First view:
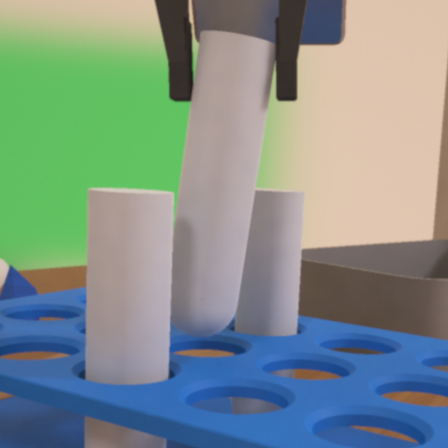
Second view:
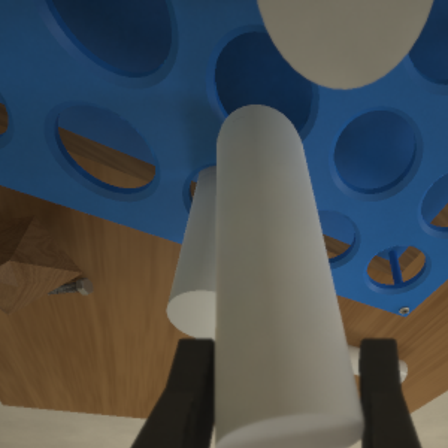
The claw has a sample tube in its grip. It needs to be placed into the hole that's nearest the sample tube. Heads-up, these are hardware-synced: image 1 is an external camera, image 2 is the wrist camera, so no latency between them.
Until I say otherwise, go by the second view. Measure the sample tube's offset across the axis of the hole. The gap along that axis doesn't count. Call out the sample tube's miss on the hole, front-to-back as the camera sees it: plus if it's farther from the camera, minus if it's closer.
+7.6 mm
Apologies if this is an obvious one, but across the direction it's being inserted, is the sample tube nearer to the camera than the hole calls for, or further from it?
further
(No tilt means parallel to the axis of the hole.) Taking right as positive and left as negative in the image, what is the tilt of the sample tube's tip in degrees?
-6°
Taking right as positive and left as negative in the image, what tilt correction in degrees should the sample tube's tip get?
6°
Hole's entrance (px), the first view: (205, 344)
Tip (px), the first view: (195, 335)
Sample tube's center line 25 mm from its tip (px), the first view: (207, 258)
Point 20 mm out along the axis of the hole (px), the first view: (208, 285)
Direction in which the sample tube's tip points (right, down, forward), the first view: [-0.16, 0.97, 0.16]
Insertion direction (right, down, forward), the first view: [-0.06, 0.99, 0.15]
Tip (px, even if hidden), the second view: (259, 134)
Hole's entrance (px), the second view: (264, 97)
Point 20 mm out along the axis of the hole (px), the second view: (260, 135)
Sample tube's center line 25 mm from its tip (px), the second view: (264, 186)
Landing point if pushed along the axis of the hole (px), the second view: (259, 126)
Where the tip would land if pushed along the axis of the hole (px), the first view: (195, 349)
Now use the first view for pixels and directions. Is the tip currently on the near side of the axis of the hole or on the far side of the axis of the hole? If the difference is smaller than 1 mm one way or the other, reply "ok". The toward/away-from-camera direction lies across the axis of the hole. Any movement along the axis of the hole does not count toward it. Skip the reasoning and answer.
Near side
